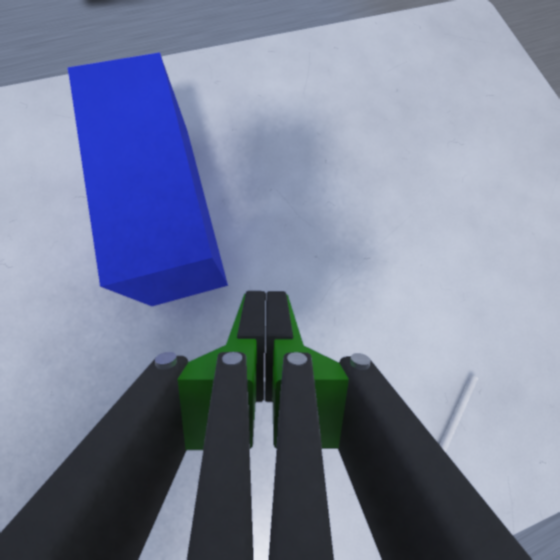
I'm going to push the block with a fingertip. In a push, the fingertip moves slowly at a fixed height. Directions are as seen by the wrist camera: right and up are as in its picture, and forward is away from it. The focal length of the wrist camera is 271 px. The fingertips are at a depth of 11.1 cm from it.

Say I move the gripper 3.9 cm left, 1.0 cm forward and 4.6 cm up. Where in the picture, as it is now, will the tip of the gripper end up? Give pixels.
[178, 212]

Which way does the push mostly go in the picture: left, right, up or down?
up

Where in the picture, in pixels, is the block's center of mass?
[155, 187]

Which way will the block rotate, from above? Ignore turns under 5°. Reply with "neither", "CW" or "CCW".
neither

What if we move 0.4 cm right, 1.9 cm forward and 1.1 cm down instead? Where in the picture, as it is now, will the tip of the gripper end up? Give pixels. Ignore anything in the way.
[276, 335]

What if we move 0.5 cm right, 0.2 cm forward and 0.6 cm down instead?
[276, 332]

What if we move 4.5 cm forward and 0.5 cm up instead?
[269, 299]

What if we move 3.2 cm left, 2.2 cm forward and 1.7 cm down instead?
[202, 347]

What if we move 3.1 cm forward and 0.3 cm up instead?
[268, 304]

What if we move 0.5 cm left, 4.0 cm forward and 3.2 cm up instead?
[261, 251]
